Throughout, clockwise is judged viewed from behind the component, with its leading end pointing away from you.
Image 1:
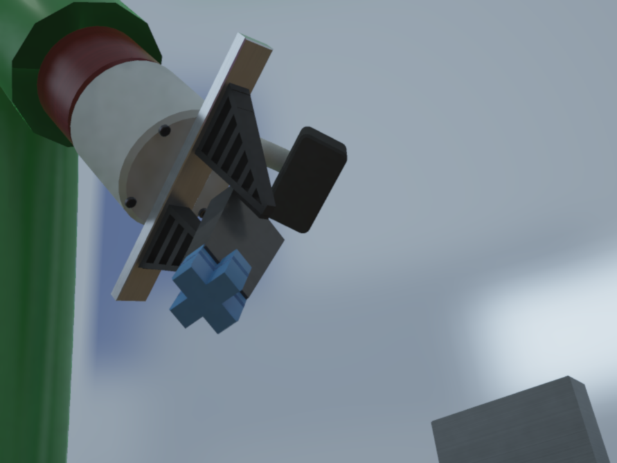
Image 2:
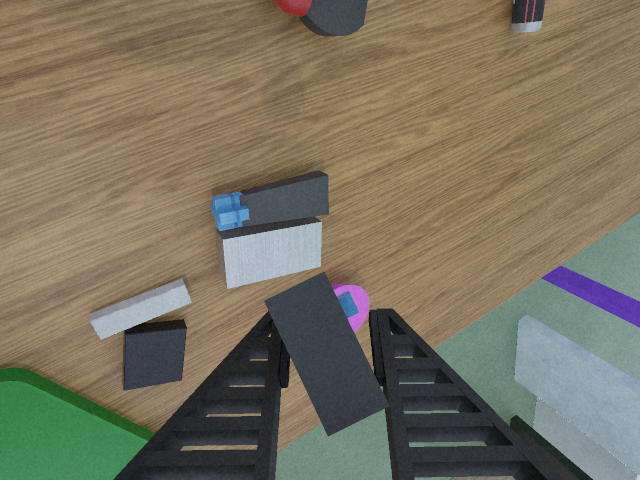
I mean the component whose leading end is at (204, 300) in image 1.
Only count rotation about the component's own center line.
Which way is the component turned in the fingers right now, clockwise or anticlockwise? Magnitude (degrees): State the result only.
24.8° anticlockwise
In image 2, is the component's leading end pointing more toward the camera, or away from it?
Away
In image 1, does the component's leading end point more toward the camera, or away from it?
Toward
